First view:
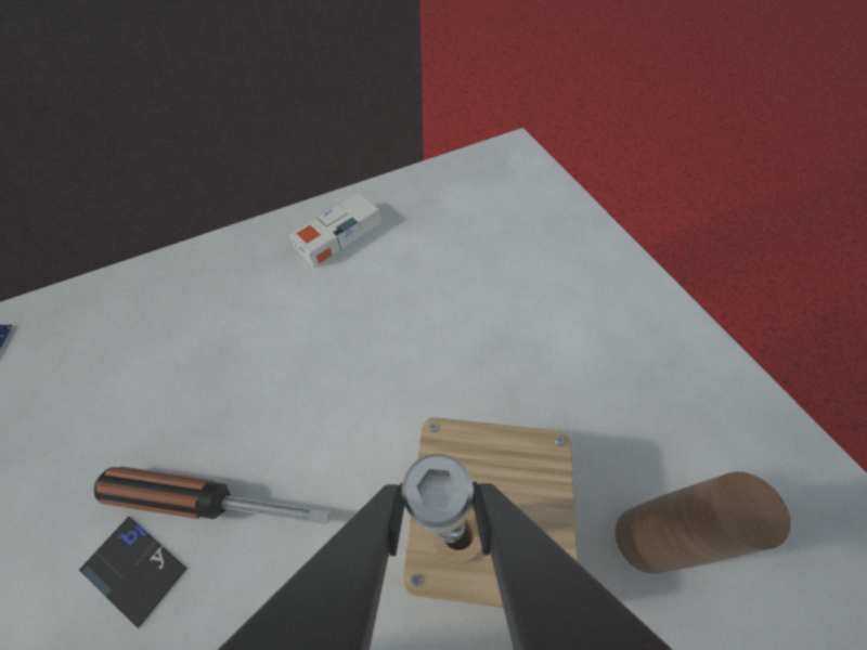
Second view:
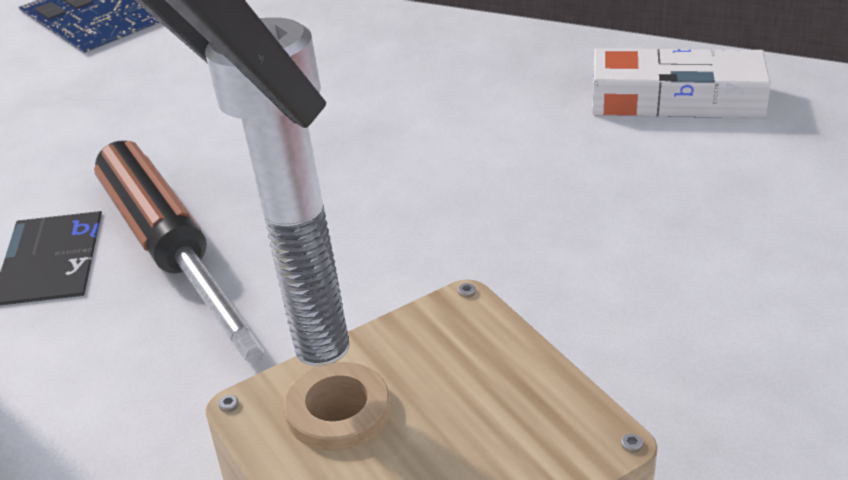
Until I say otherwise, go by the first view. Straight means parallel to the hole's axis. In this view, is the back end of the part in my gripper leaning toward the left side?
Yes
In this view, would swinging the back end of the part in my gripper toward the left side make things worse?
Yes
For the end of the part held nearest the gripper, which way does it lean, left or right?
left
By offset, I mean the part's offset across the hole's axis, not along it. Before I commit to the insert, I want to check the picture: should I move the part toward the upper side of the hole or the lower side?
Move it toward the lower side in the picture.
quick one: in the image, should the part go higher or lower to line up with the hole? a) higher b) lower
b
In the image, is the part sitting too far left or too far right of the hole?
Left
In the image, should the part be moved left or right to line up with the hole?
Right
